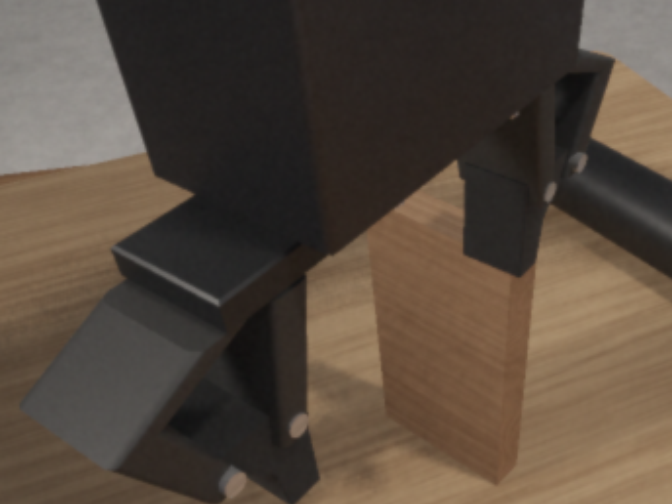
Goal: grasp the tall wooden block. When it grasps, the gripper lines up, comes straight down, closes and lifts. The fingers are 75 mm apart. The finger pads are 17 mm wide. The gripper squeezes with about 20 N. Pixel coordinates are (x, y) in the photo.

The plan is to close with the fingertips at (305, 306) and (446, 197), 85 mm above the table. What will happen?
It's held firmly, and lifts cleanly.
